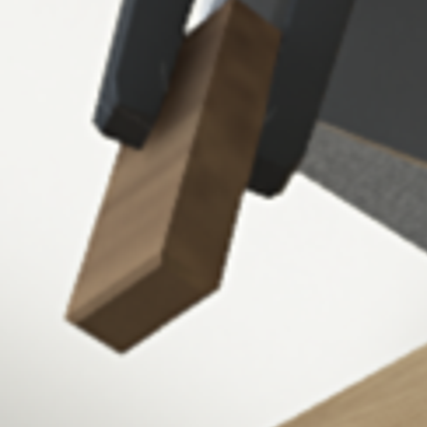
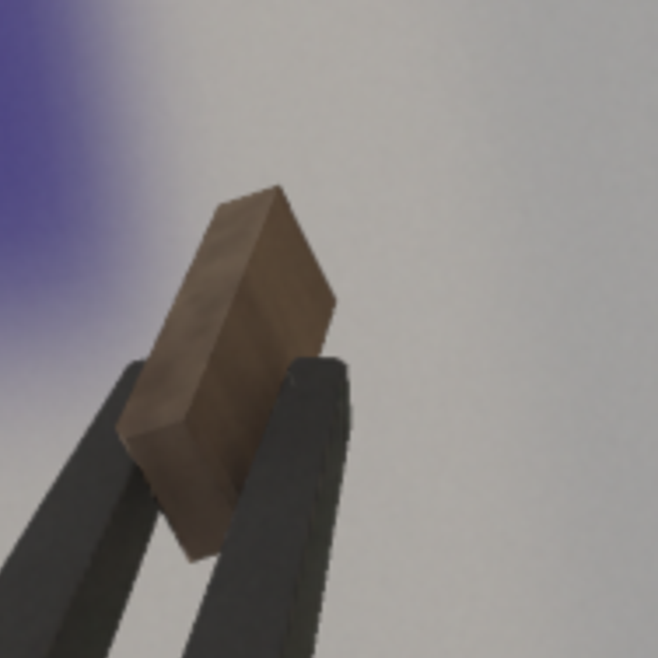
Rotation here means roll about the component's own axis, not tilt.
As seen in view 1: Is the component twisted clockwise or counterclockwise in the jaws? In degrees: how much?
Clockwise, 20 deg
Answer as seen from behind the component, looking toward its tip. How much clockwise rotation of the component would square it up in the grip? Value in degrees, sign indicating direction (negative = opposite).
20
